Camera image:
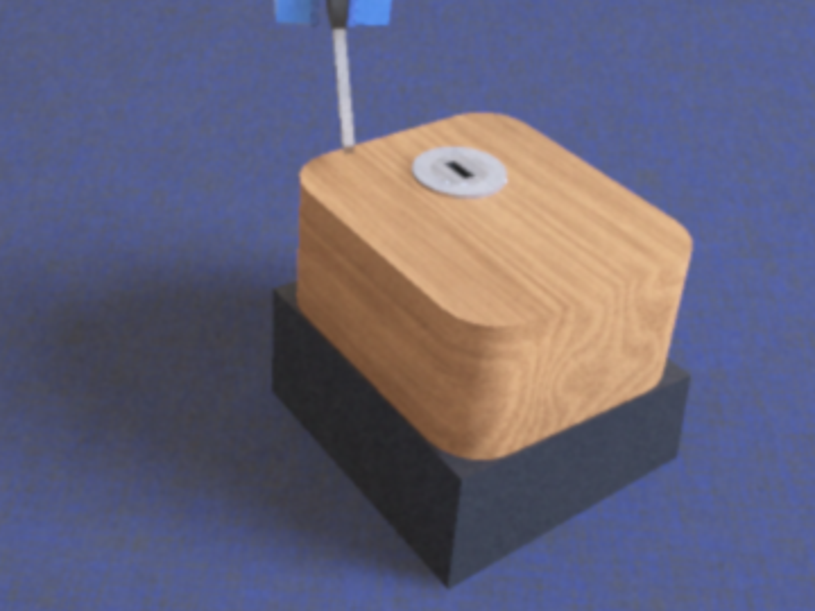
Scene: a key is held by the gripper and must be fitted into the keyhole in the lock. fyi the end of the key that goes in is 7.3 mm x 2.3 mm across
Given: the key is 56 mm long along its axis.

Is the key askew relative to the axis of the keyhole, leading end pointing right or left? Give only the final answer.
right

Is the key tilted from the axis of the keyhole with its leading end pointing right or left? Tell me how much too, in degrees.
8° right

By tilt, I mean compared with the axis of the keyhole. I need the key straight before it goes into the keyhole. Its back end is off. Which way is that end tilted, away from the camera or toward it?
Away from the camera.

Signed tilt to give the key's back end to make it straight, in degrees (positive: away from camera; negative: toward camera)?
-8°
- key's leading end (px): [348, 152]

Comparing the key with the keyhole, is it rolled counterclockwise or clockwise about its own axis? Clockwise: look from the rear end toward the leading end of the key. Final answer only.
clockwise
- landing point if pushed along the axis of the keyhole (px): [348, 165]
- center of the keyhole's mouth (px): [459, 169]
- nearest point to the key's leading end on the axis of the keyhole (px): [460, 157]
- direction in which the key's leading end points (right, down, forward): [0.09, 0.91, 0.41]

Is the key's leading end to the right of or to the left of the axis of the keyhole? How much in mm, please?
25.5 mm left
